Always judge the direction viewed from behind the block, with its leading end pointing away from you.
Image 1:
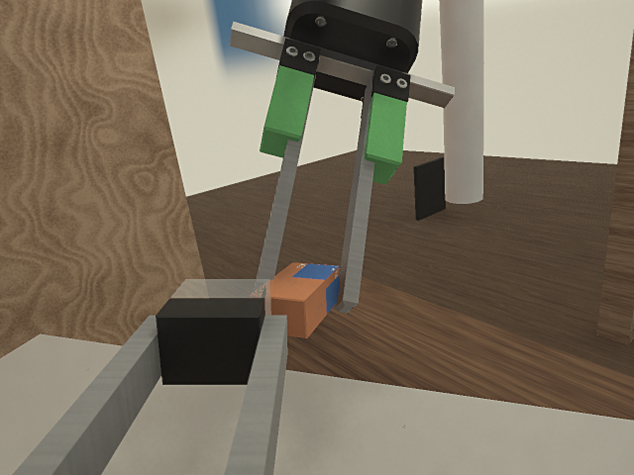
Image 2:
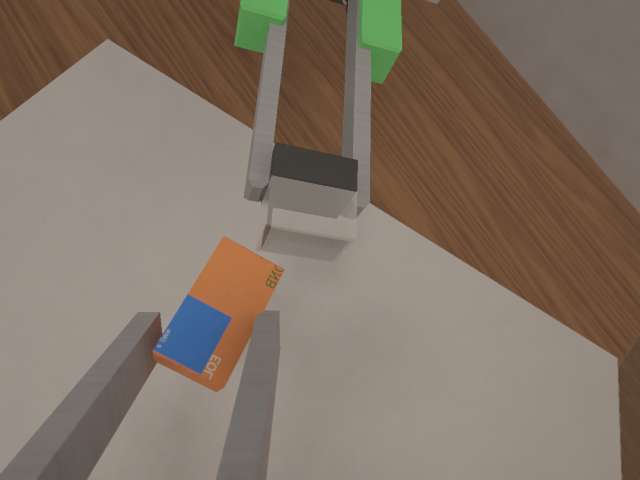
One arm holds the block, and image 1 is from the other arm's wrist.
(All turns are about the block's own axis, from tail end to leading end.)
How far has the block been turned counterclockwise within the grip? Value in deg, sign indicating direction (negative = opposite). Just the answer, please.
-19

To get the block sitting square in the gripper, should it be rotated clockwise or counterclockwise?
Counterclockwise
